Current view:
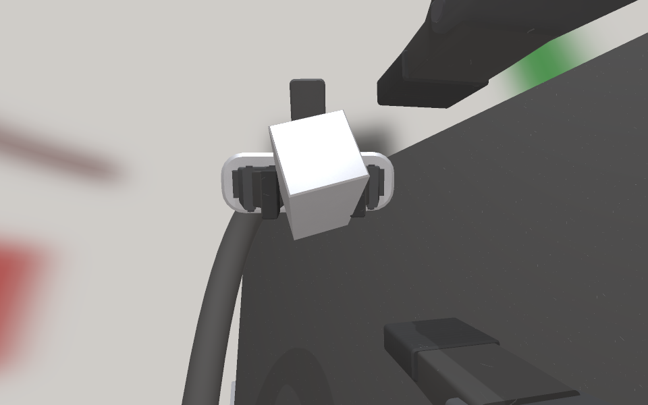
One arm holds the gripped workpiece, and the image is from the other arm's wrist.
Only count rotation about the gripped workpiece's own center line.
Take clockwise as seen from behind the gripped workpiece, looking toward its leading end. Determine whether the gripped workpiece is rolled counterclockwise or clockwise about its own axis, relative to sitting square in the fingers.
Clockwise
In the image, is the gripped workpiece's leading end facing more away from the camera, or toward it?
Toward
